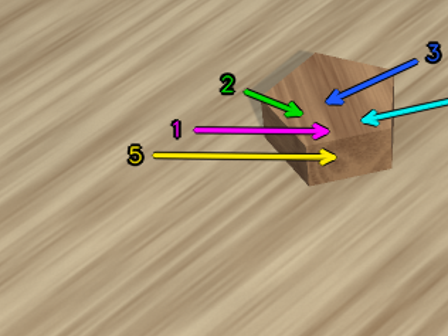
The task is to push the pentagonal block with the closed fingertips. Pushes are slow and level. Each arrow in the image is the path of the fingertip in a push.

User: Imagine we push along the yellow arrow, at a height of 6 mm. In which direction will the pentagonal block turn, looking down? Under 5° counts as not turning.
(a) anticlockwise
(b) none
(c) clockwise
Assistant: a

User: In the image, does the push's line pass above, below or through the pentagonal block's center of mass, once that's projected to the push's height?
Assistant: Below it

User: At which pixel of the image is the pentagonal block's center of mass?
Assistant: (334, 118)

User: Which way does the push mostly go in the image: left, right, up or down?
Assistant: right

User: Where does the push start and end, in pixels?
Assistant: From (154, 155) to (333, 157)
